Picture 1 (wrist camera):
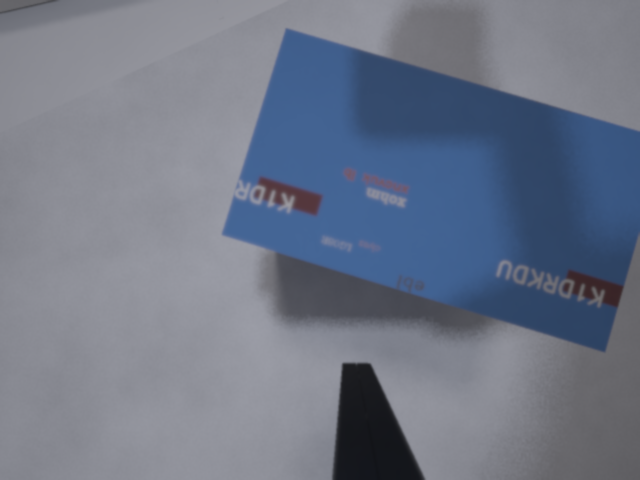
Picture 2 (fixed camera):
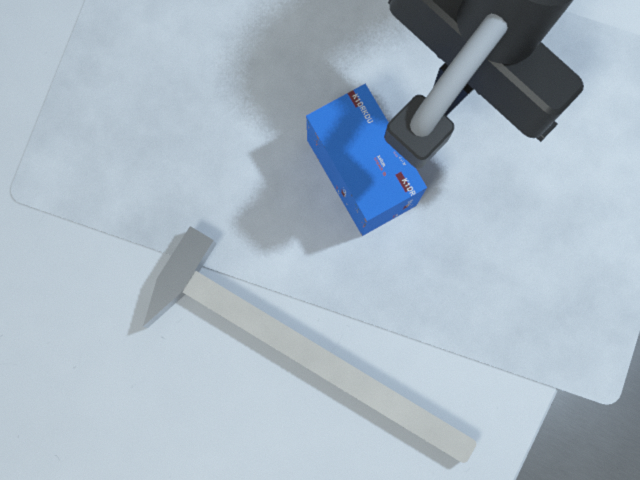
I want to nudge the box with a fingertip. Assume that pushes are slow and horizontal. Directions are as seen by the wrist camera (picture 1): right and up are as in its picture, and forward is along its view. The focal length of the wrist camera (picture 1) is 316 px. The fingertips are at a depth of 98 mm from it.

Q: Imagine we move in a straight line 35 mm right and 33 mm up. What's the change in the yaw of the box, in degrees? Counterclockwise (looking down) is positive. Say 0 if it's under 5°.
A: 19

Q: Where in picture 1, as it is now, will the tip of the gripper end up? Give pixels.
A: [467, 263]
